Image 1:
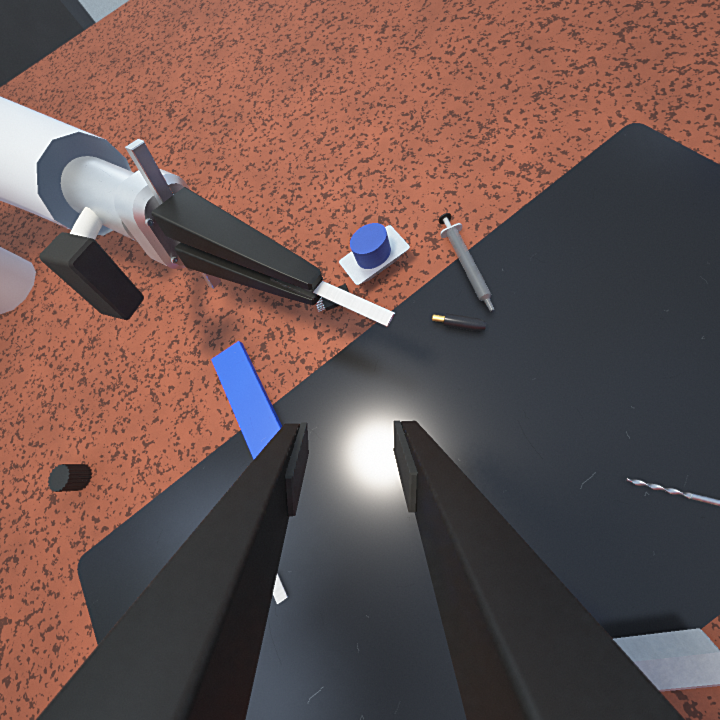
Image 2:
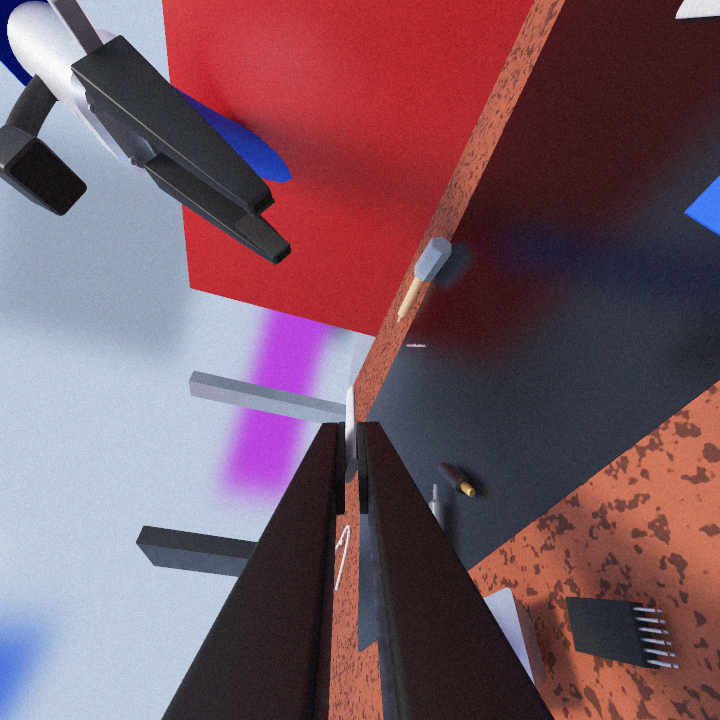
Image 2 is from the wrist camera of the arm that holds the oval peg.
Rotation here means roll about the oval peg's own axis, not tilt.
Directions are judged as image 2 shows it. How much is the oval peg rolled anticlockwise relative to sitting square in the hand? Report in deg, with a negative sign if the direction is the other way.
-17
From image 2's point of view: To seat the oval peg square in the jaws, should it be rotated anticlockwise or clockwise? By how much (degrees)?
17 degrees anticlockwise
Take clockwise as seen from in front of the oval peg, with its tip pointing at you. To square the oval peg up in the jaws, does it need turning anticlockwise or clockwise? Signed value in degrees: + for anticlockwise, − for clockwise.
-17
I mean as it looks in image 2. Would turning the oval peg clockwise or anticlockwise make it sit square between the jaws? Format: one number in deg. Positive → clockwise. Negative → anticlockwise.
-17
